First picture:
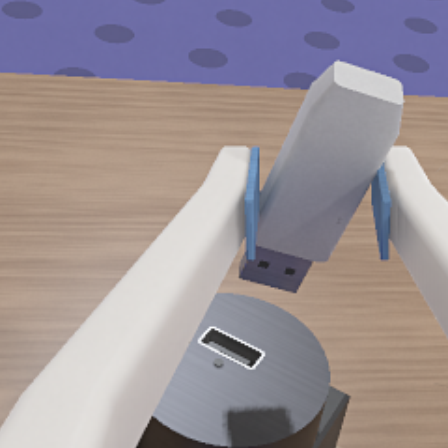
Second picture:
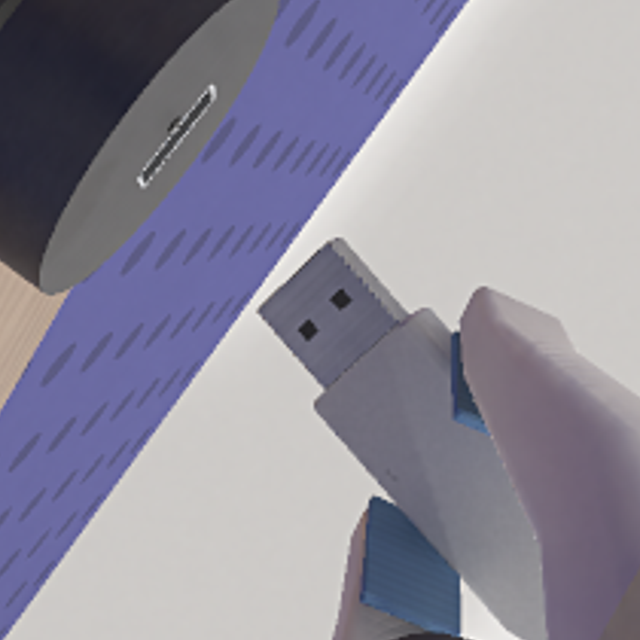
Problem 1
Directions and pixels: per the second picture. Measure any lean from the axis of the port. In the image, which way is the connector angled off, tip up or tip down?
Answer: Tip up
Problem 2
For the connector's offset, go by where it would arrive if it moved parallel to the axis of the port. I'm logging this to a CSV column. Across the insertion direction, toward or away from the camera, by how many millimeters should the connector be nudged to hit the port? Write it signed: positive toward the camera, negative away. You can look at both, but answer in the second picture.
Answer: 2
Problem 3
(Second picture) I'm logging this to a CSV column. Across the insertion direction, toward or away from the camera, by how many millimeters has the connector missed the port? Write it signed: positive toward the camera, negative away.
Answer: -2
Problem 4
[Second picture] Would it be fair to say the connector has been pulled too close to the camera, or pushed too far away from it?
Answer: pushed
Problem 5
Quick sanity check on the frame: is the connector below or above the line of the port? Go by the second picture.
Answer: Below
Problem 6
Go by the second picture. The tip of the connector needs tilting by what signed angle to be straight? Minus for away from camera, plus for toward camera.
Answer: +2°
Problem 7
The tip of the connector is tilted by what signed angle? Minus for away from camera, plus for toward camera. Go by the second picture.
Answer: -2°
